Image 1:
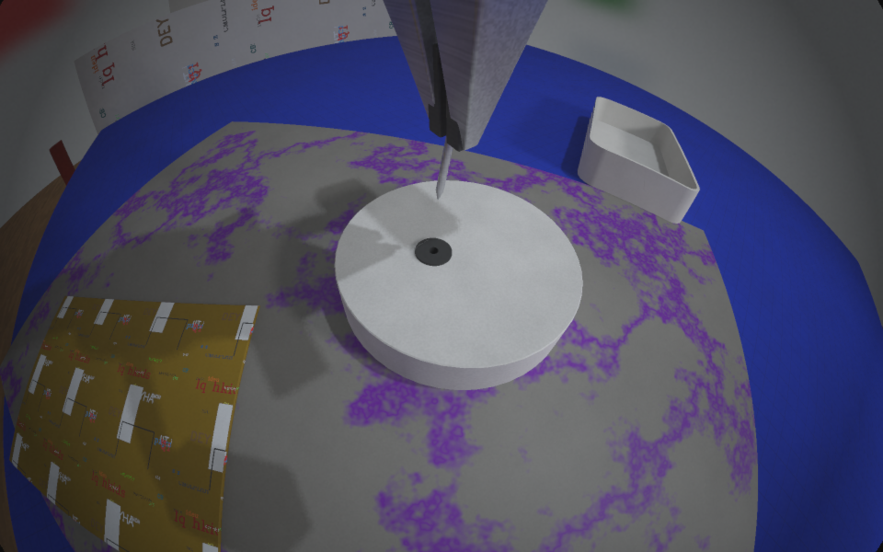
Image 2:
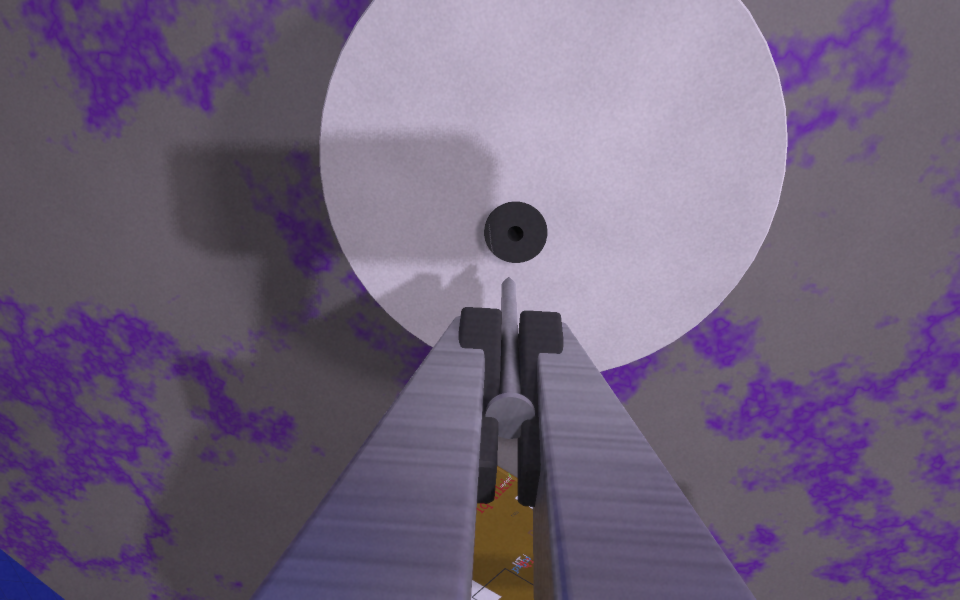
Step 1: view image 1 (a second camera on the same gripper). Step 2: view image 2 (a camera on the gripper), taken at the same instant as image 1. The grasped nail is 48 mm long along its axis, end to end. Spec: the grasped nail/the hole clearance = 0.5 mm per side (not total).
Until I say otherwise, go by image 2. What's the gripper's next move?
Swing the grasped nail's back end 4° left and 4° away from the camera, pivoting on its tip. Then push it straight in.

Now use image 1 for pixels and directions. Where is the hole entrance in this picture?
[433, 250]

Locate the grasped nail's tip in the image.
[437, 199]

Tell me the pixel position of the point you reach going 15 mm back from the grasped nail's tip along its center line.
[445, 163]

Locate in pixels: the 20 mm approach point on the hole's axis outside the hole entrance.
[436, 211]

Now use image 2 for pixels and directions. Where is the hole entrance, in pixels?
[515, 233]

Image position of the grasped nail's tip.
[508, 277]

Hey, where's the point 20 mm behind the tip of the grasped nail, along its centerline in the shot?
[509, 321]

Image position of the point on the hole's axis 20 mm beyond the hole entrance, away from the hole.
[509, 266]

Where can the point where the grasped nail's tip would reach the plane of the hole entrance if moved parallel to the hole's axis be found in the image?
[516, 234]

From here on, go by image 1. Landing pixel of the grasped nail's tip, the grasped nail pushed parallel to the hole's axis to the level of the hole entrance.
[433, 251]
